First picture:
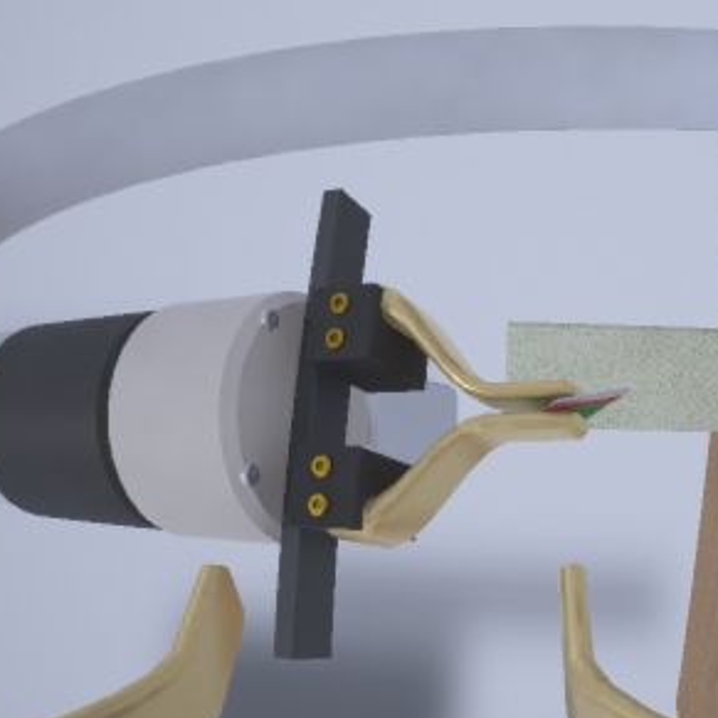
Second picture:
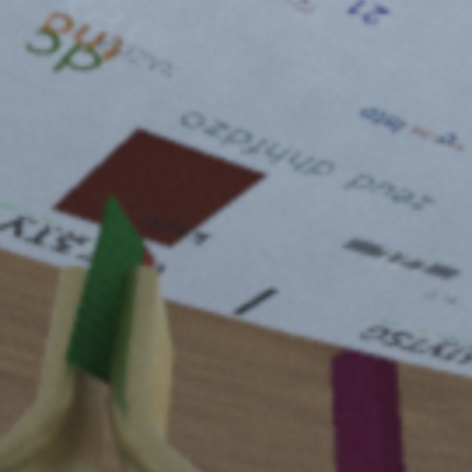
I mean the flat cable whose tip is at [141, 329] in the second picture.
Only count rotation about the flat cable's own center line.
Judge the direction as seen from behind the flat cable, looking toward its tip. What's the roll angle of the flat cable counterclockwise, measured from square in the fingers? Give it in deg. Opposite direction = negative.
-14
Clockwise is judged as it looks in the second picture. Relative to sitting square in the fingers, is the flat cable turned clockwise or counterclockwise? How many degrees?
clockwise, 14°
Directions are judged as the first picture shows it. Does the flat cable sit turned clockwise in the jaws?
no
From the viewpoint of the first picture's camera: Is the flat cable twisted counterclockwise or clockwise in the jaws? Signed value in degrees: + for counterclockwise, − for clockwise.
14
